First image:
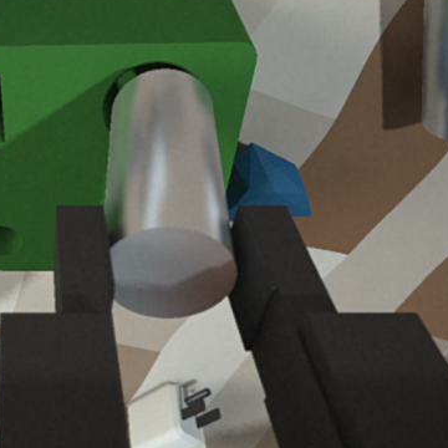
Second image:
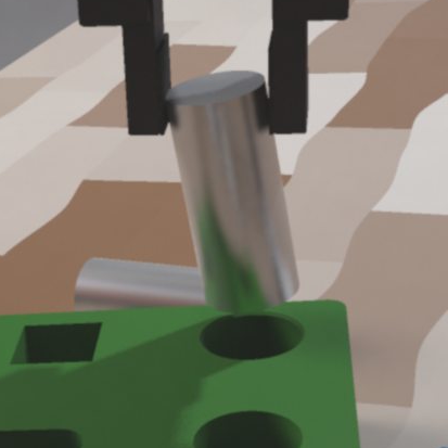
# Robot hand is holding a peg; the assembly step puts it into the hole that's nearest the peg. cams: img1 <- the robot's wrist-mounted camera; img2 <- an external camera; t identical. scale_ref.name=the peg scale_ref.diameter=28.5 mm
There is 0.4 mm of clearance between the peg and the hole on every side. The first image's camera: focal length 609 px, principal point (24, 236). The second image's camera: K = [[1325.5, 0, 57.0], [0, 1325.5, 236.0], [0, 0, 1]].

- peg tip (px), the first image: (161, 114)
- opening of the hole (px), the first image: (152, 107)
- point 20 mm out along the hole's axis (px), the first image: (159, 144)
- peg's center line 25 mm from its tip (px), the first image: (163, 165)
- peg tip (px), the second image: (251, 290)
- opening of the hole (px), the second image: (251, 334)
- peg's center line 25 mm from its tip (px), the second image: (237, 214)
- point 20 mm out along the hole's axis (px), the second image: (247, 274)
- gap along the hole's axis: 12.1 mm
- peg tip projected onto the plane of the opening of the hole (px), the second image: (254, 326)
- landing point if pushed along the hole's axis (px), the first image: (156, 92)
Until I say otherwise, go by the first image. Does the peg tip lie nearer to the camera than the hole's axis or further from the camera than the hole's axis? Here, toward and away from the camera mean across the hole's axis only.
nearer
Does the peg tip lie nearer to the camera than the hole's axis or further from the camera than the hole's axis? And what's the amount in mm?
nearer, 4.8 mm
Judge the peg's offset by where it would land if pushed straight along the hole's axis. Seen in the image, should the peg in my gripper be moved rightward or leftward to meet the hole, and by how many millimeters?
Leftward, 2.1 mm
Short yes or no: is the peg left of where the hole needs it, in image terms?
No
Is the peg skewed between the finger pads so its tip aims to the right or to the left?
right
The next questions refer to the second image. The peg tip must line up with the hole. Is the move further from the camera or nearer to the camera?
nearer
